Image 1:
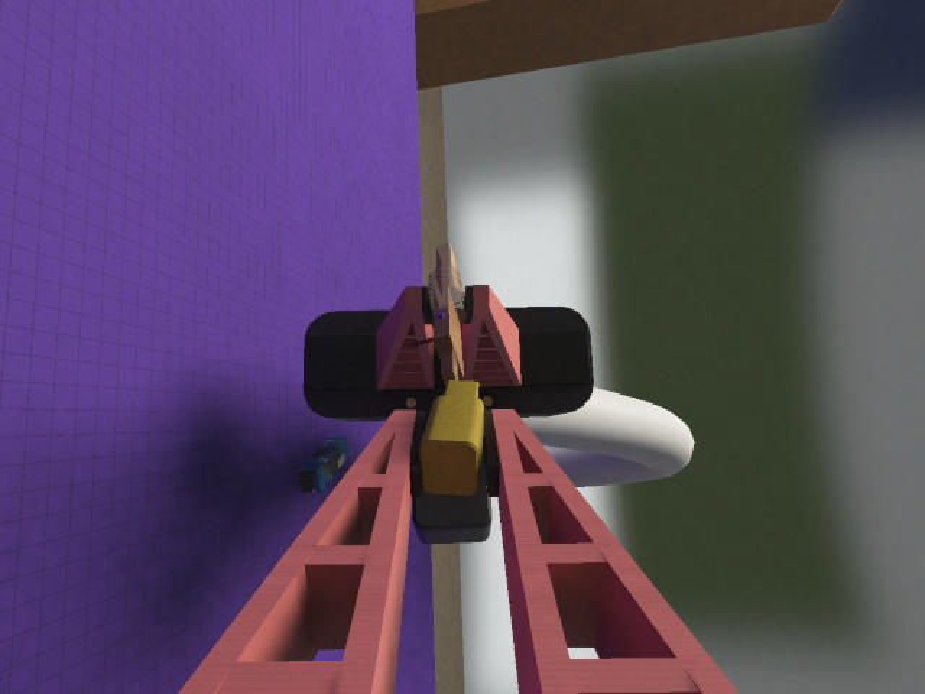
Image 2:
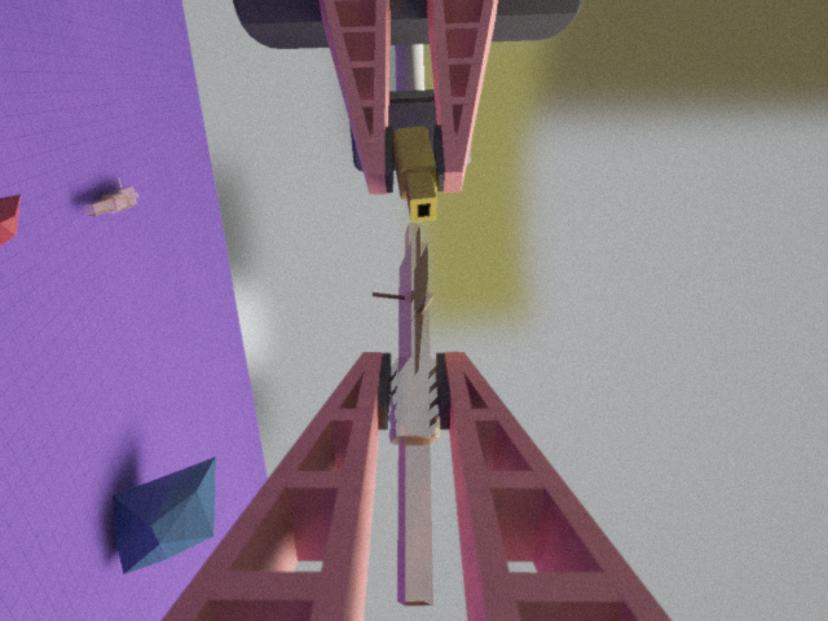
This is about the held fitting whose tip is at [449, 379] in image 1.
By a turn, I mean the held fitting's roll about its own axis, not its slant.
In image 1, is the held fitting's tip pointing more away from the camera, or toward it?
toward
